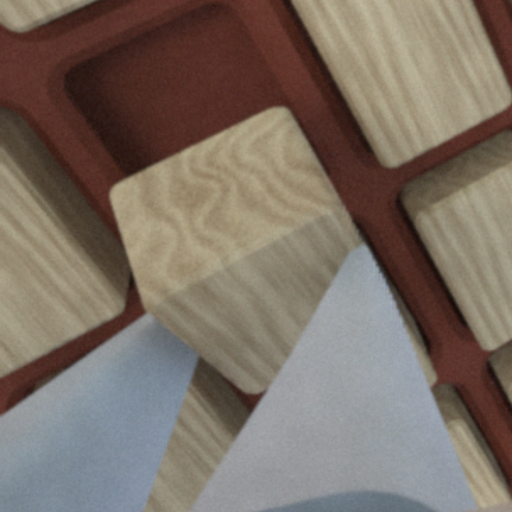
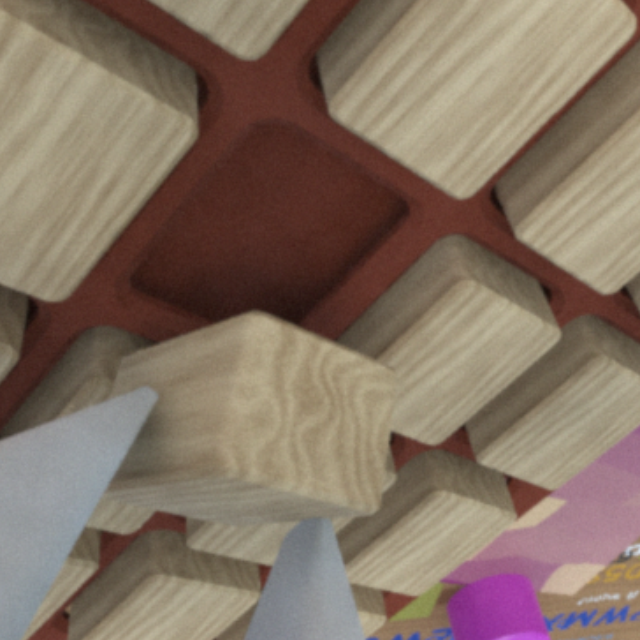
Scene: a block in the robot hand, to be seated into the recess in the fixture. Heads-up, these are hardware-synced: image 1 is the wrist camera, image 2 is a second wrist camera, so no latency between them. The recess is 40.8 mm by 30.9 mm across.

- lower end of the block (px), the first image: [244, 205]
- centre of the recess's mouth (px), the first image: [206, 136]
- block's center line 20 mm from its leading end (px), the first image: [285, 300]
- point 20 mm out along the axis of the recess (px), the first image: [205, 179]
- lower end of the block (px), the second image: [259, 361]
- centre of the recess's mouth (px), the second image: [272, 255]
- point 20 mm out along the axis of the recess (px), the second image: [283, 342]
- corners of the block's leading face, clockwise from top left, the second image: [125, 355], [257, 309], [397, 368], [260, 400]
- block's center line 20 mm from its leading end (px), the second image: [232, 490]
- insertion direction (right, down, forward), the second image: [-0.27, -0.67, 0.69]
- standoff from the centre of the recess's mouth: 16 mm
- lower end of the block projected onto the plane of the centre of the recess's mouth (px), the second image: [252, 292]
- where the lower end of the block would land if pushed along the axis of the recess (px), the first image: [240, 169]
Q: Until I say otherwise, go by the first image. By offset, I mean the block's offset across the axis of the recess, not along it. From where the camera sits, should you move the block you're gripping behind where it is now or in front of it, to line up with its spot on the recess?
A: In front
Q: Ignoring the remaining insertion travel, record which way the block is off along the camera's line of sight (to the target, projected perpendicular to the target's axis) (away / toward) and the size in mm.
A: Away, 7 mm
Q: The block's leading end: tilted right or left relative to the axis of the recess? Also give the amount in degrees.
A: left, 14 deg
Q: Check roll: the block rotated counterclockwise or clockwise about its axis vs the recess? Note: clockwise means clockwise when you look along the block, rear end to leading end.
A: clockwise
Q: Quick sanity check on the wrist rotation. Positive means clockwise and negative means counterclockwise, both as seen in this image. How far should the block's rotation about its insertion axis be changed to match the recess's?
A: -2°
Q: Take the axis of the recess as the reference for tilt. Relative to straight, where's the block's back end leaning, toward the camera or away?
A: It's leaning away from the camera.
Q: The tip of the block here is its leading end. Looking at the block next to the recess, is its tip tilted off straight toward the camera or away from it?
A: Its tip is tilted off toward the camera.
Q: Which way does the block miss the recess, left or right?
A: right
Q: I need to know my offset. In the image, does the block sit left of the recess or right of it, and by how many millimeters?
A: Right of it, 5 mm
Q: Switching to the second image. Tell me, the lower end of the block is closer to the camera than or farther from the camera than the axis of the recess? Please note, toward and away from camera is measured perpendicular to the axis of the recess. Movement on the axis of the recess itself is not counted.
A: farther
